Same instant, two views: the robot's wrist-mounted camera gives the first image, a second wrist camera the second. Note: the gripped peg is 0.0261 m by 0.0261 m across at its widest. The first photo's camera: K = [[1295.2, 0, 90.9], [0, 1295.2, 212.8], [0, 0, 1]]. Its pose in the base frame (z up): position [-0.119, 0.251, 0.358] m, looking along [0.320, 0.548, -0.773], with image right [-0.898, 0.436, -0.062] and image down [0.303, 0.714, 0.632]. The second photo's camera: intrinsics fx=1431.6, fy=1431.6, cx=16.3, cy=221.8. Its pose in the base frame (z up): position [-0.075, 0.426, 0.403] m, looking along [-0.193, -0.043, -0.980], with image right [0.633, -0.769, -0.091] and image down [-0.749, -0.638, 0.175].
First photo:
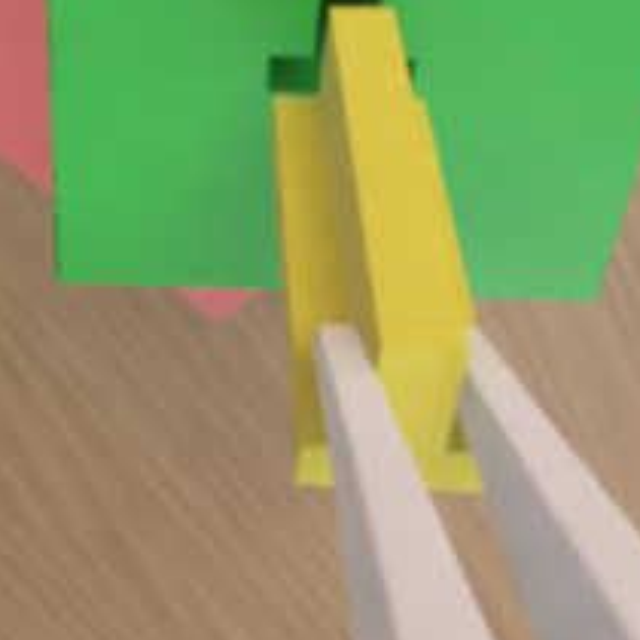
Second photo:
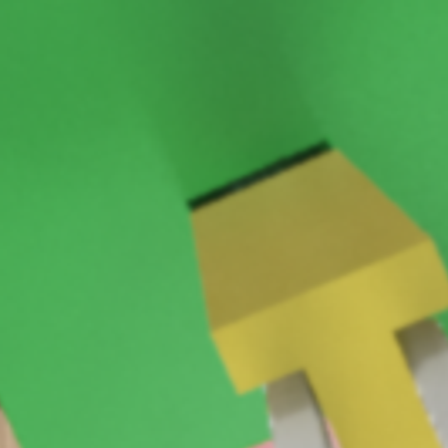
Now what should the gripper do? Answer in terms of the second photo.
It's lined up and straight, so push it straight in.
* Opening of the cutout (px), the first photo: (345, 34)
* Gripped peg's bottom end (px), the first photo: (352, 73)
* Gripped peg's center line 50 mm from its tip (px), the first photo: (383, 264)
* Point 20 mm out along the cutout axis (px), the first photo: (356, 97)
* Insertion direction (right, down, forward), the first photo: [0.06, -0.63, 0.77]
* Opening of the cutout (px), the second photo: (287, 238)
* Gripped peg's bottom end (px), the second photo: (294, 252)
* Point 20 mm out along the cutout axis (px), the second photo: (298, 261)
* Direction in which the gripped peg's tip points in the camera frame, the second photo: [0.09, -0.17, 0.98]
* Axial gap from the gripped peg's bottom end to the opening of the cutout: 12.7 mm
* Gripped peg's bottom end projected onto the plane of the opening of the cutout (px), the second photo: (287, 238)
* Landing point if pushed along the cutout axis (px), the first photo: (345, 34)

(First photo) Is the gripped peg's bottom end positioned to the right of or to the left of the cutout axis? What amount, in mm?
0.0 mm
